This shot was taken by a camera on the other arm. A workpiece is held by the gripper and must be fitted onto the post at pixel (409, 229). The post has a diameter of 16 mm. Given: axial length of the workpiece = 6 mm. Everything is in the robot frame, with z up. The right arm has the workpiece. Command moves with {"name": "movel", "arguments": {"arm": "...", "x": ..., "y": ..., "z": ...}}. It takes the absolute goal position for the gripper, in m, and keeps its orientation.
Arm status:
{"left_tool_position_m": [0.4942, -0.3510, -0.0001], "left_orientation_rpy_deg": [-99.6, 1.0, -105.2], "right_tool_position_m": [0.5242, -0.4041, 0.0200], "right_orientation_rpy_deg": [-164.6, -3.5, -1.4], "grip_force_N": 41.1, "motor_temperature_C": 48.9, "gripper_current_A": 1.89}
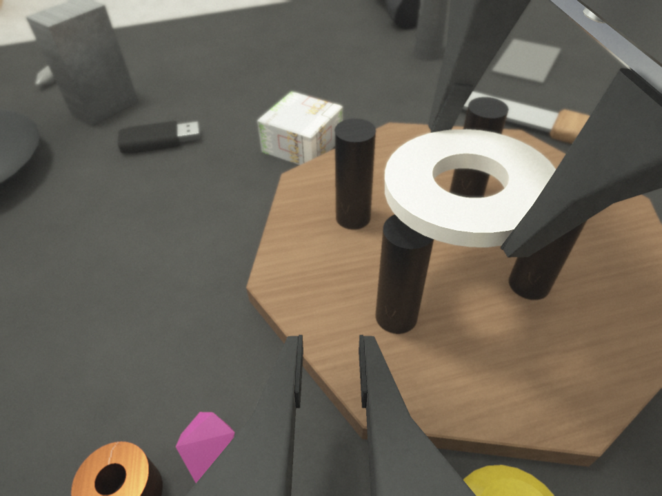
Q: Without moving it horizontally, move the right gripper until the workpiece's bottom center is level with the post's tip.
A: {"name": "movel", "arguments": {"arm": "right", "x": 0.5242, "y": -0.4041, "z": 0.0122}}
